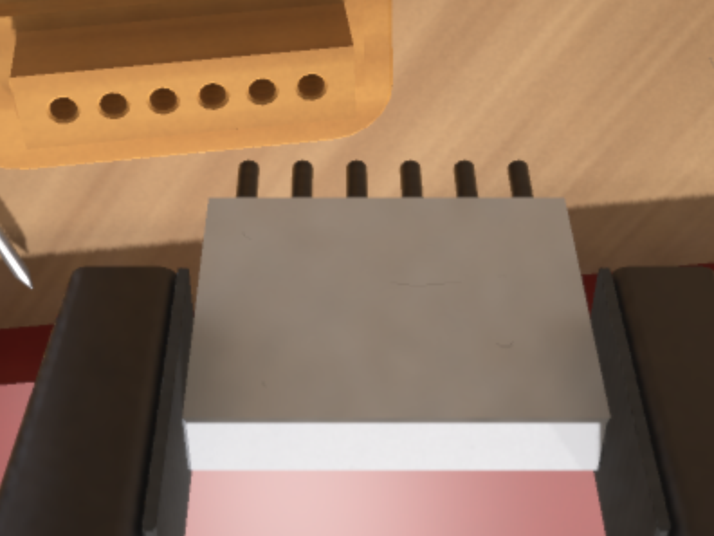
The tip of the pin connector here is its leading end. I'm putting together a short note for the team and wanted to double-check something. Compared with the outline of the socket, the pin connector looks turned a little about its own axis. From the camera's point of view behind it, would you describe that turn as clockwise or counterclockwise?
Clockwise
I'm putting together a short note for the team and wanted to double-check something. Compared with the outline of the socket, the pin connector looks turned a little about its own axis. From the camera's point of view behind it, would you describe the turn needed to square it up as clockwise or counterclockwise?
Counterclockwise
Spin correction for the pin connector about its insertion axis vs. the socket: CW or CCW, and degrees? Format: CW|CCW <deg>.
CCW 2.0
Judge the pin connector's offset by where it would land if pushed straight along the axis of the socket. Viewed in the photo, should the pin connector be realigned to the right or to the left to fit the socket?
Left
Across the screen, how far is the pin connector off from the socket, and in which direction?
18 mm to the right
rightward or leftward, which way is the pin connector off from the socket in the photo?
rightward
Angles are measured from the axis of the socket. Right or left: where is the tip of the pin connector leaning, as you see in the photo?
right
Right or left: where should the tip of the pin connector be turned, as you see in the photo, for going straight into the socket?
left
